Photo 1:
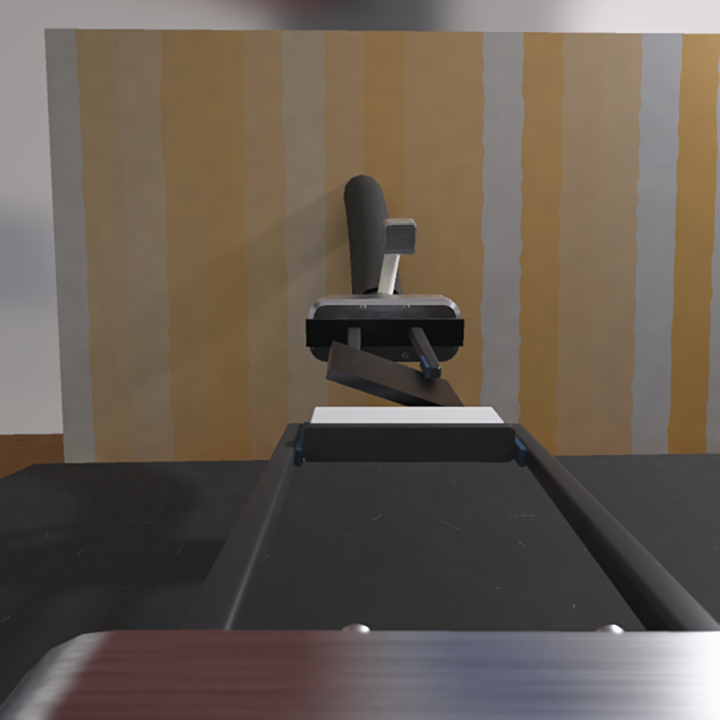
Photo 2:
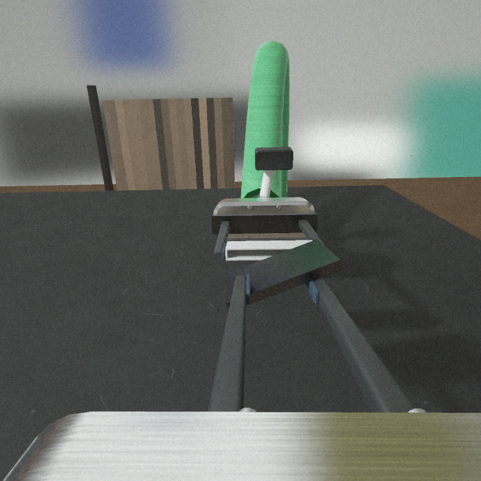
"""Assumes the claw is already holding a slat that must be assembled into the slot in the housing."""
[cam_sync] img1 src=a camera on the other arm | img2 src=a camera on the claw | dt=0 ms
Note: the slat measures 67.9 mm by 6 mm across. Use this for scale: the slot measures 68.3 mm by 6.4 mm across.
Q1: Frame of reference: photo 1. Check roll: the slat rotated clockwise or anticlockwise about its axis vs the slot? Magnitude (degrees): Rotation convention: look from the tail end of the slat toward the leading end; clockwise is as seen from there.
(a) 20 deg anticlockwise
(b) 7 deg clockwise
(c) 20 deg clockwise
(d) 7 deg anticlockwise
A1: a
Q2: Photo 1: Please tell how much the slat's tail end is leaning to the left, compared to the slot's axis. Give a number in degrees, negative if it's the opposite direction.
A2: 2
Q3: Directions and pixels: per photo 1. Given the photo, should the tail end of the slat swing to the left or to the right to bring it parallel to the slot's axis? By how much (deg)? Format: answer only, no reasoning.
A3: right, 2 deg
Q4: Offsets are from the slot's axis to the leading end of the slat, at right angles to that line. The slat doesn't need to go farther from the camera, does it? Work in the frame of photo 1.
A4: Yes, it does.
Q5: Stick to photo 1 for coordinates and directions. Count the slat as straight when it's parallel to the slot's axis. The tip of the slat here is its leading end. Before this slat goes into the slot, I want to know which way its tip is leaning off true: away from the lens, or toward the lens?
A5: Away from the lens
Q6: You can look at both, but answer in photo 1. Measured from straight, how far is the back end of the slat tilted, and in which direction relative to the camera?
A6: 2°, toward the camera
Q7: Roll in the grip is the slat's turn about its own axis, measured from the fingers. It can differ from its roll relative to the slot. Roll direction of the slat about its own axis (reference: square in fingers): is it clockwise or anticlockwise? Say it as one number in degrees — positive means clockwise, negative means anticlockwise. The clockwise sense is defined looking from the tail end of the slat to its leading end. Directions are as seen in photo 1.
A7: -20
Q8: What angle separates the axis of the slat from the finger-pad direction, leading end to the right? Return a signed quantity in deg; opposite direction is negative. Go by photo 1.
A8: 2
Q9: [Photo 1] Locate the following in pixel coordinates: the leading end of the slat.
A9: [399, 397]
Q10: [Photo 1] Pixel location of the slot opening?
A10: [403, 418]
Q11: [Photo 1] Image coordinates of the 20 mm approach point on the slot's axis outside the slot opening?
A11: [399, 403]
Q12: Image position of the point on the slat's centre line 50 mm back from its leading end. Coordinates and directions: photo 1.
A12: [389, 367]
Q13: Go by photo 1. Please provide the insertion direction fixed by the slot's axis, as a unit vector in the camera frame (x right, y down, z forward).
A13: [-0.01, 0.22, -0.98]
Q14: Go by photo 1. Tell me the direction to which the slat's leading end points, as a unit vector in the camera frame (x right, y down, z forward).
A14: [0.03, 0.25, -0.97]
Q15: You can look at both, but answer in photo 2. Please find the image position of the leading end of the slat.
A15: [273, 259]
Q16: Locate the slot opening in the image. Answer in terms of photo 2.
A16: [271, 254]
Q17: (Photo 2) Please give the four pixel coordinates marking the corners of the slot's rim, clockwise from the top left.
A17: [227, 250], [315, 249], [315, 257], [228, 258]
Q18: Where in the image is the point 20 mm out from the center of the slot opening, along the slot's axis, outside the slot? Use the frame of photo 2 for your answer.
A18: [273, 262]
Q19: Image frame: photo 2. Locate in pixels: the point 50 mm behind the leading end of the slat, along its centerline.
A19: [283, 283]
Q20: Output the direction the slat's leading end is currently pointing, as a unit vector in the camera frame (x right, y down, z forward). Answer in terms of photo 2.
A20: [-0.01, -0.21, 0.98]
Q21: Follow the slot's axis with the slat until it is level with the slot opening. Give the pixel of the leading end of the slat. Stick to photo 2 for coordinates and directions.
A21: [271, 251]
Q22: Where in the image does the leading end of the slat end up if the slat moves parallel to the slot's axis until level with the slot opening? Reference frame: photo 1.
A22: [402, 413]
